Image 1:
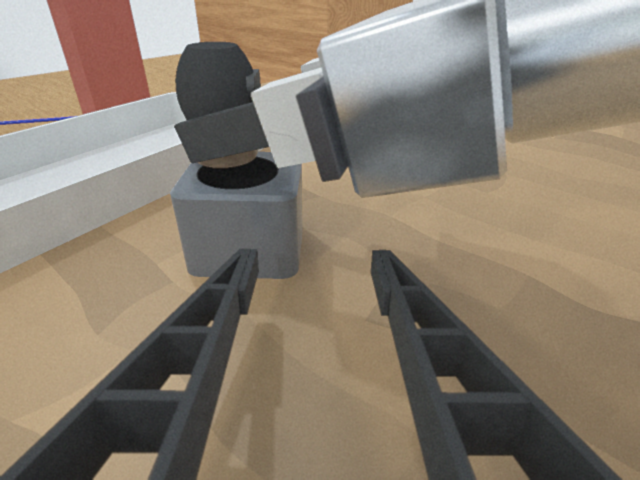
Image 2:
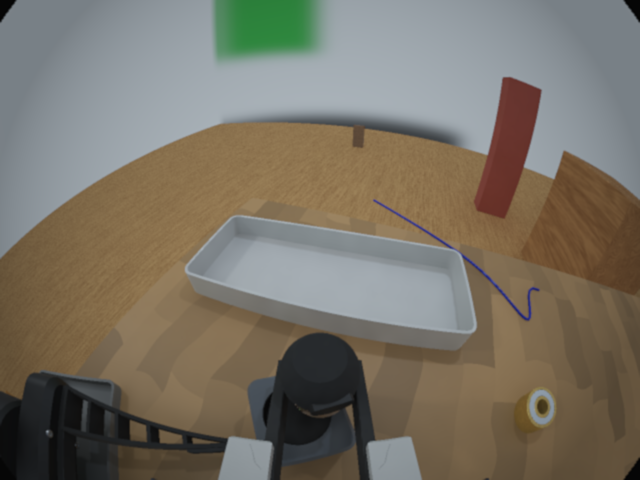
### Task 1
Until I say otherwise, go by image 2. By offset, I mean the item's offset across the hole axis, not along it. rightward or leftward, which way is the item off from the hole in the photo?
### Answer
rightward

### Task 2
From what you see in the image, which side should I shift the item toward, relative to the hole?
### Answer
The left

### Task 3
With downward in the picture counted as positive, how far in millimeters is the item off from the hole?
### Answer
-11.8 mm
